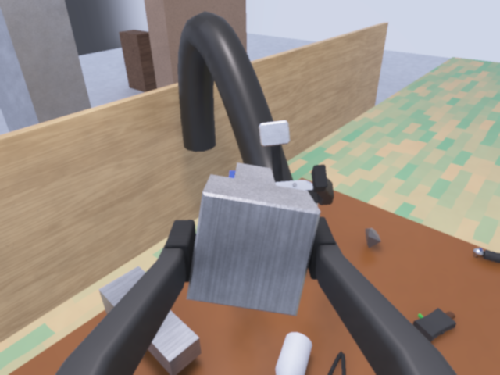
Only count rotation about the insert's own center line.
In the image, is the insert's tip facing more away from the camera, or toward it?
away
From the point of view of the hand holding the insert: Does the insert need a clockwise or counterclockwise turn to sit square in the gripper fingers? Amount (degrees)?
counterclockwise, 11°
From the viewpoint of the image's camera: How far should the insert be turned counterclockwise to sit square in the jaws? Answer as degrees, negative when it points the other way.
11
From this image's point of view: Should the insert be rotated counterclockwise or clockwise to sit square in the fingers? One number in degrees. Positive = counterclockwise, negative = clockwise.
11
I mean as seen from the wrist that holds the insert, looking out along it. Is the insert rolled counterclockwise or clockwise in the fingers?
clockwise
